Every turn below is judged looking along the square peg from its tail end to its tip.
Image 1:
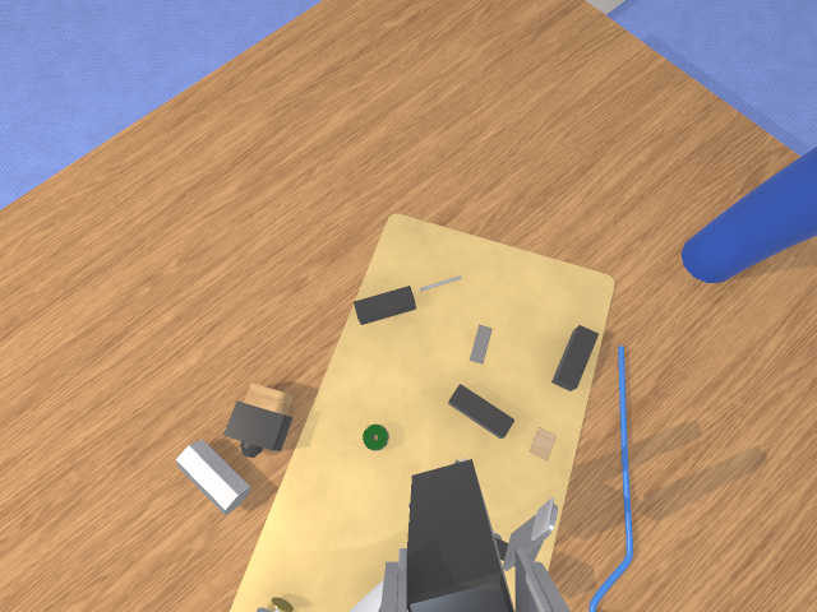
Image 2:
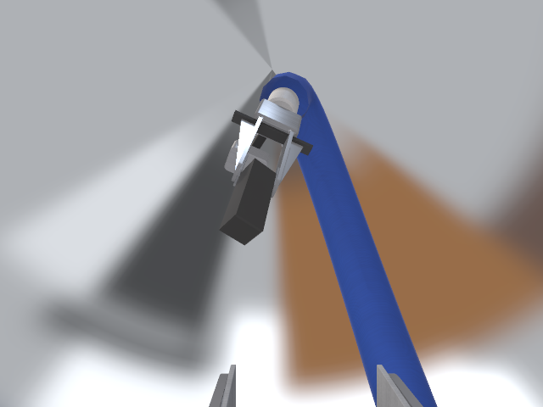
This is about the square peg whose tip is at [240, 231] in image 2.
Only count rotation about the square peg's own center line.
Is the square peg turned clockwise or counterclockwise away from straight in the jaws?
Counterclockwise

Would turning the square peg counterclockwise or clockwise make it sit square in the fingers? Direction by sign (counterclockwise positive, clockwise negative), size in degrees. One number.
-16
